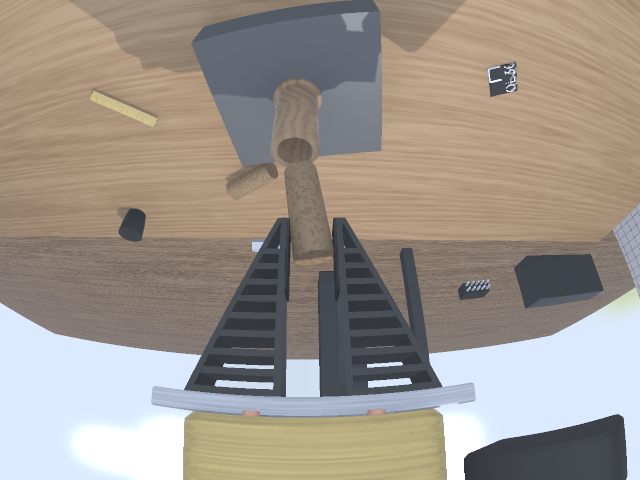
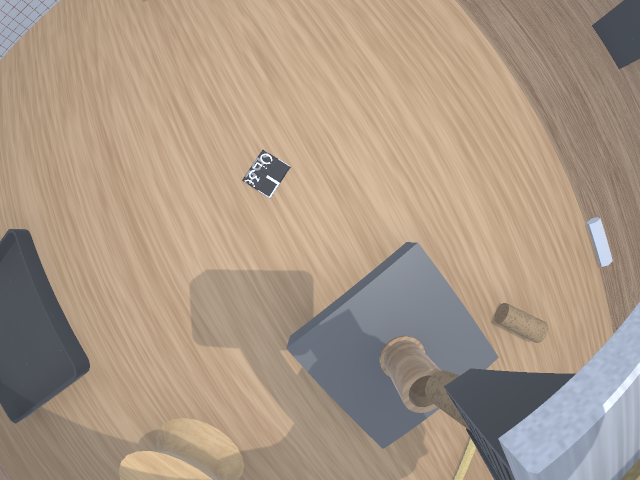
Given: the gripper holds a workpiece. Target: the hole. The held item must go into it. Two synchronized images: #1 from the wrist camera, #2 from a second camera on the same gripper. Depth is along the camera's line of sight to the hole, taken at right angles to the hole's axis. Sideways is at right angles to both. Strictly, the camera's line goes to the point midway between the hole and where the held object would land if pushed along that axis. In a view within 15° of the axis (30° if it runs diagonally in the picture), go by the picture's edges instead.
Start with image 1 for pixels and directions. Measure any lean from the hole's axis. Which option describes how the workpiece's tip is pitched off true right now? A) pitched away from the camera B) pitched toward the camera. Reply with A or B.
B
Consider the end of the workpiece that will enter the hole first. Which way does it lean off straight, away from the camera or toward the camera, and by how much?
Toward the camera, 8.7°
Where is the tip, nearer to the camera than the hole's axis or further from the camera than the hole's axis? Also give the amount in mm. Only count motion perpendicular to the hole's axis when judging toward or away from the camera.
further, 5.5 mm
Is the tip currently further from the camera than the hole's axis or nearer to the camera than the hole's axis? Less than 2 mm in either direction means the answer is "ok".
further
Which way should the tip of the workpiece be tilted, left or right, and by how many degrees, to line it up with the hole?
Right, 8.7 degrees
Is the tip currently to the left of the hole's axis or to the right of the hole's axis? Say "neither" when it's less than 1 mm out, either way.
right
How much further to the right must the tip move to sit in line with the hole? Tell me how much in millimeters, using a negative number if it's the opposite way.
-2.7
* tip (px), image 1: (300,171)
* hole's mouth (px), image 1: (294,151)
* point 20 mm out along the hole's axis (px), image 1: (293,185)
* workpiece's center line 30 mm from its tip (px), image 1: (310,234)
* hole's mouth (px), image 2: (426,391)
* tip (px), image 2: (441,387)
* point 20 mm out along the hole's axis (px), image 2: (442,414)
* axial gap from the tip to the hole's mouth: 6.9 mm
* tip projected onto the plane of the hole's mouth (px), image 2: (435,380)
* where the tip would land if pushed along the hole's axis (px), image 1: (300,160)
